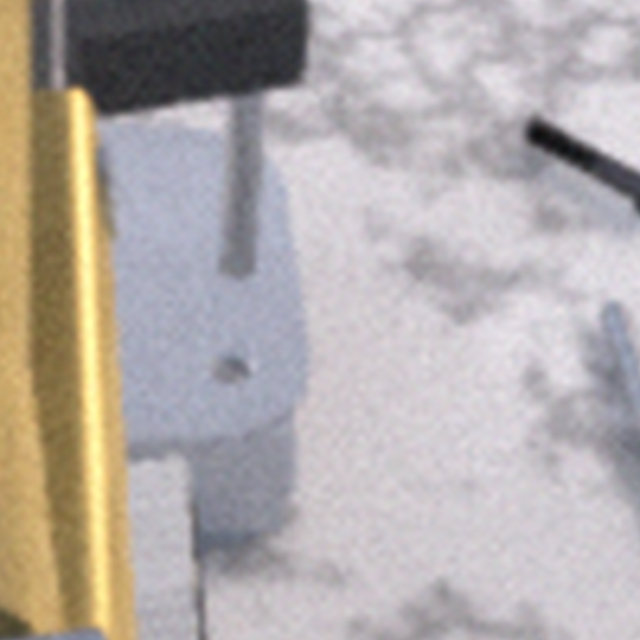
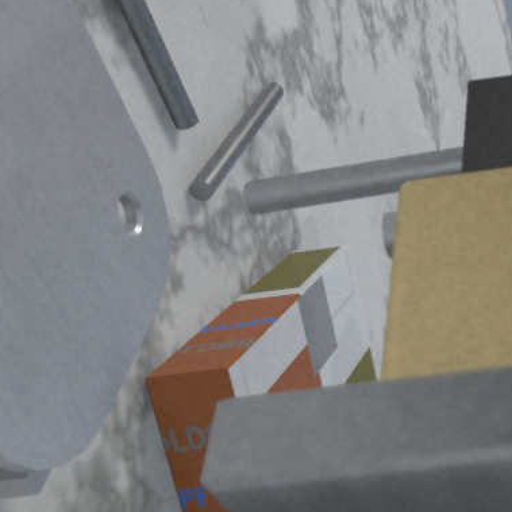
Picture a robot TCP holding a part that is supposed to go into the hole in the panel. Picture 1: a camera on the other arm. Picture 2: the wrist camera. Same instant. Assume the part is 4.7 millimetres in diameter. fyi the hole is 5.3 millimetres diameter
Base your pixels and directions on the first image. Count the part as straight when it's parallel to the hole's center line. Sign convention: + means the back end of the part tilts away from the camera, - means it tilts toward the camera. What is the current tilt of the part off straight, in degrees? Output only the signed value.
+2

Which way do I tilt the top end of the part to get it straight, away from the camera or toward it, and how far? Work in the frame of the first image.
Toward the camera, 2 degrees

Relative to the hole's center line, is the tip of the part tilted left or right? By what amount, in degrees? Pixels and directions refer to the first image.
right, 1°
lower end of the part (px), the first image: (237, 268)
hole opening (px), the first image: (230, 368)
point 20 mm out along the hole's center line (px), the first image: (239, 251)
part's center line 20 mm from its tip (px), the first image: (244, 135)
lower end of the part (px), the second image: (251, 198)
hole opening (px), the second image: (130, 213)
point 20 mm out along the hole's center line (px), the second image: (270, 195)
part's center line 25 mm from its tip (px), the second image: (427, 169)
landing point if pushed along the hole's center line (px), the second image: (130, 214)
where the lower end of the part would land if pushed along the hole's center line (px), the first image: (229, 368)
